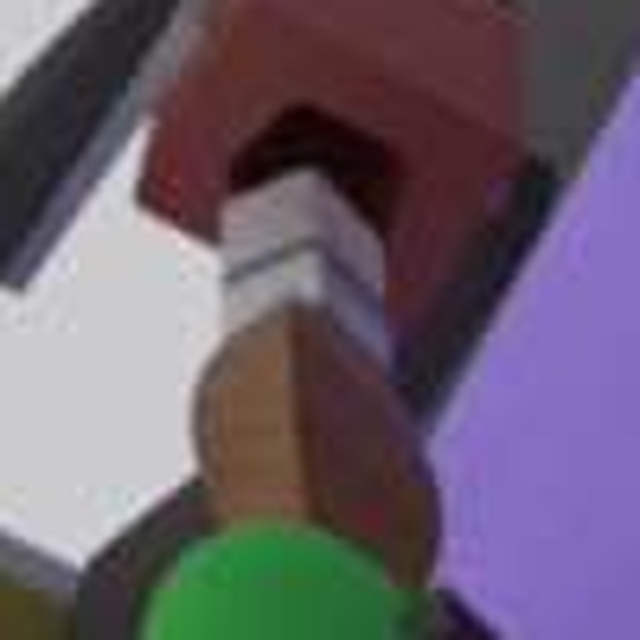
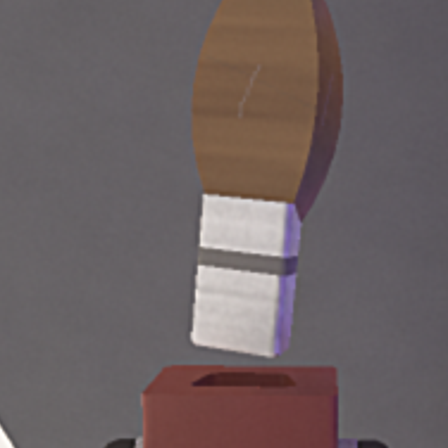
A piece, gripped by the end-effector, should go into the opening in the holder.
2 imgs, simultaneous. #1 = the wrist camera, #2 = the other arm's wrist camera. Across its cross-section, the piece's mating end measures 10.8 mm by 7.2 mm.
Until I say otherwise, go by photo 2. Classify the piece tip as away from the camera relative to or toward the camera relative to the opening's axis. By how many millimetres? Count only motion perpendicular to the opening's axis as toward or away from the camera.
toward, 2.4 mm
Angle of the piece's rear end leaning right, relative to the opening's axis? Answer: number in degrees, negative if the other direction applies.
5
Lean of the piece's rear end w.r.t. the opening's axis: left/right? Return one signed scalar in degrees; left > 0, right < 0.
-5
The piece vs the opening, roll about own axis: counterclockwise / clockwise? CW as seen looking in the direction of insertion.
clockwise
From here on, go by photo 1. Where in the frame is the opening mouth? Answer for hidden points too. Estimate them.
(326, 177)
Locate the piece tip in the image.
(307, 235)
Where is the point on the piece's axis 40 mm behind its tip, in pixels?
(324, 593)
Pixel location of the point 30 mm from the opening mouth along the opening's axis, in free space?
(295, 408)
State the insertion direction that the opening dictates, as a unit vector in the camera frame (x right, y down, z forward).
[0.05, -0.62, 0.79]
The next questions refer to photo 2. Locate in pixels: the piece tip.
(245, 347)
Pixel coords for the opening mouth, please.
(245, 379)
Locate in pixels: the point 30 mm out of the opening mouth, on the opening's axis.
(244, 118)
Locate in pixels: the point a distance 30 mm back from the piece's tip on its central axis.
(270, 80)
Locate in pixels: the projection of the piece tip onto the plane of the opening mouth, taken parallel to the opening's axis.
(245, 383)
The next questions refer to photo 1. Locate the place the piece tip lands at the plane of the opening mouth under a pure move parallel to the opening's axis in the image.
(311, 205)
